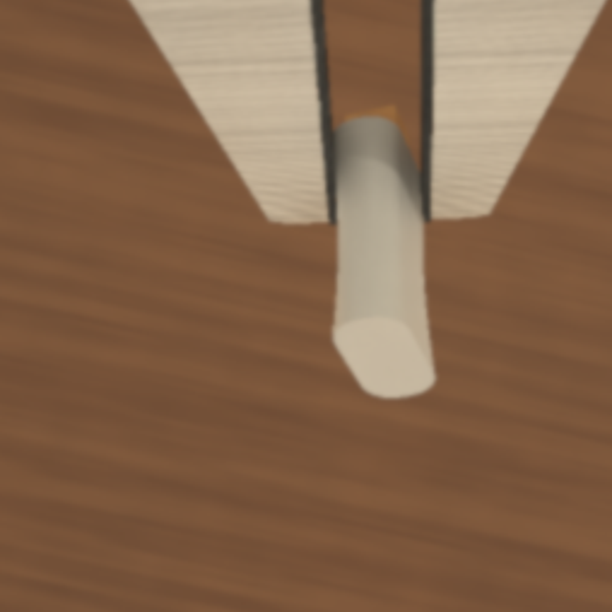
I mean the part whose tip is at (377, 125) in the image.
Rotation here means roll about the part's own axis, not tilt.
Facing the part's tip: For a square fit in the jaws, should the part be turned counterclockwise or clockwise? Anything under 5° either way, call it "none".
counterclockwise
